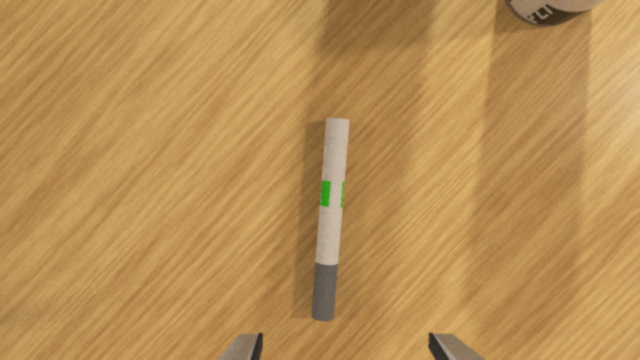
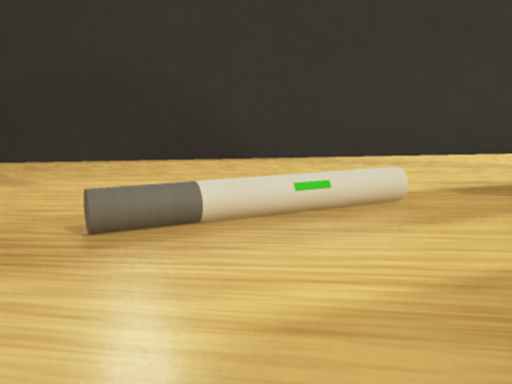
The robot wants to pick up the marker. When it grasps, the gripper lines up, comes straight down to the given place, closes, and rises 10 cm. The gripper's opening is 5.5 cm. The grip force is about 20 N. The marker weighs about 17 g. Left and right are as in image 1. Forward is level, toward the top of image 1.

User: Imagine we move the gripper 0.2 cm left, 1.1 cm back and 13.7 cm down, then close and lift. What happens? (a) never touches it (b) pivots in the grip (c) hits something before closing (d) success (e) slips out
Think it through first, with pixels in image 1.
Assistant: Open fingertips: (287, 260) and (368, 261)
Their height above the table: 1.9 cm
Way in: clear.
Between the pads: nothing. They close 0.3 cm short of it.
Answer: a

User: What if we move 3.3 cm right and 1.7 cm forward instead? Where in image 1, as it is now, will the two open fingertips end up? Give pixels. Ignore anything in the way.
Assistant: (361, 291) and (526, 291)

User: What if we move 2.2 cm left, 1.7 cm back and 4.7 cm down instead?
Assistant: (229, 328) and (350, 328)

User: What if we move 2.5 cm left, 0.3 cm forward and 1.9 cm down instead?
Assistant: (204, 307) and (349, 307)
